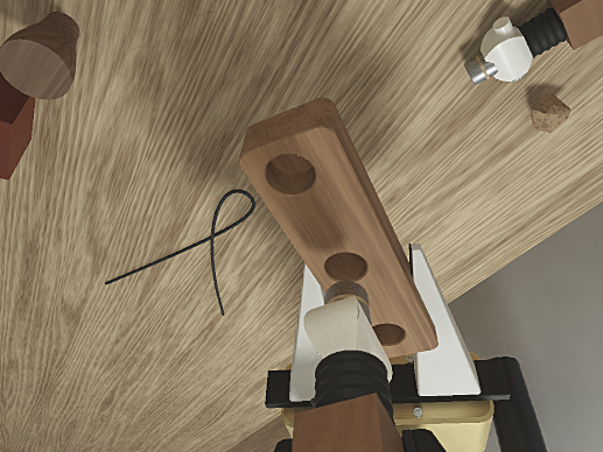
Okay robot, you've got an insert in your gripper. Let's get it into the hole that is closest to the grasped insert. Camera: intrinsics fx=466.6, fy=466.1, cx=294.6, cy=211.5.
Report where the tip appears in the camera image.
(346, 297)
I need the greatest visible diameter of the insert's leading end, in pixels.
42
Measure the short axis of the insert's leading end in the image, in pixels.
31
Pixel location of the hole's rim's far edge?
(345, 281)
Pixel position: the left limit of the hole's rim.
(324, 268)
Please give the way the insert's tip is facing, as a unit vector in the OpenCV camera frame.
[0.05, -0.51, 0.86]
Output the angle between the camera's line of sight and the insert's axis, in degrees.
41
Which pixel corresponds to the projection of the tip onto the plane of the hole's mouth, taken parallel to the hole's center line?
(345, 267)
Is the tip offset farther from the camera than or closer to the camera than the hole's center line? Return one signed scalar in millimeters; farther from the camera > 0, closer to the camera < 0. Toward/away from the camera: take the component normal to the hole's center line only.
-0.1
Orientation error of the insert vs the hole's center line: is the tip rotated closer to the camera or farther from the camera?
Farther
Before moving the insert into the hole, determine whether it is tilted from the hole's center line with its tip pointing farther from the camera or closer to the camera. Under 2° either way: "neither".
Farther
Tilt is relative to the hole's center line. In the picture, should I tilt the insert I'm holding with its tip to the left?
No
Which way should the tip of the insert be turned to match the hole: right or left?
Right
